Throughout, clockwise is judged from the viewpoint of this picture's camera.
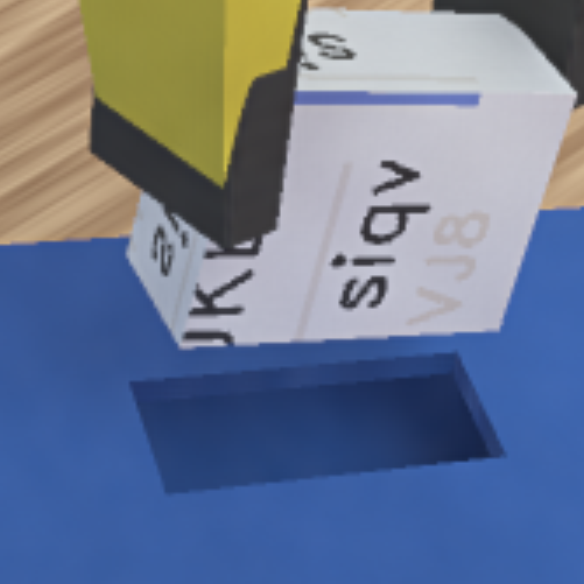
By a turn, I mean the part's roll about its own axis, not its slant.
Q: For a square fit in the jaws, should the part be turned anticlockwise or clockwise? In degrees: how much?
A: 20.0° anticlockwise
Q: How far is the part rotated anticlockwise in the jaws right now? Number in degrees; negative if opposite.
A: -20.0
